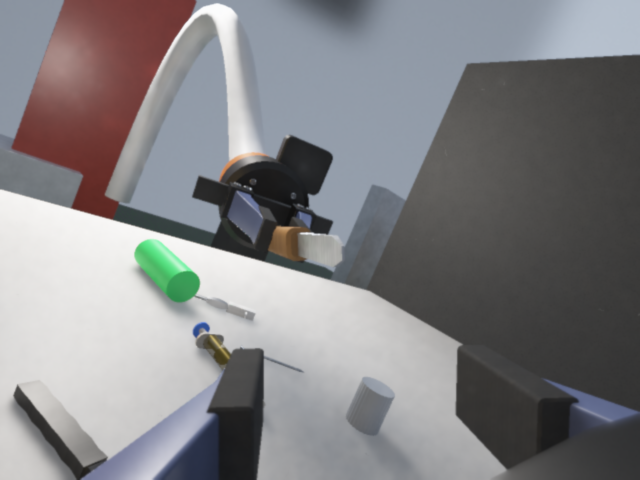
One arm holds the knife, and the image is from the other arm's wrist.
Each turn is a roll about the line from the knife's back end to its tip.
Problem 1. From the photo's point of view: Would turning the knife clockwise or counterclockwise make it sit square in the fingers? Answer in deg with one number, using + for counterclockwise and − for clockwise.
-19
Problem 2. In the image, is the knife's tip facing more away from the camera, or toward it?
toward
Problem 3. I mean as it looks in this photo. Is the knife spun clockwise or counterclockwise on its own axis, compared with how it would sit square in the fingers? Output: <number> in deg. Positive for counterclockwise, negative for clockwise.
19
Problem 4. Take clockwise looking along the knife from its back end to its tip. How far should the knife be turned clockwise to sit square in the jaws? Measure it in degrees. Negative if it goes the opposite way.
-19
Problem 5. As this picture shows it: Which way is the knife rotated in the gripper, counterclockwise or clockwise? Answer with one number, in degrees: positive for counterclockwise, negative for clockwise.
19
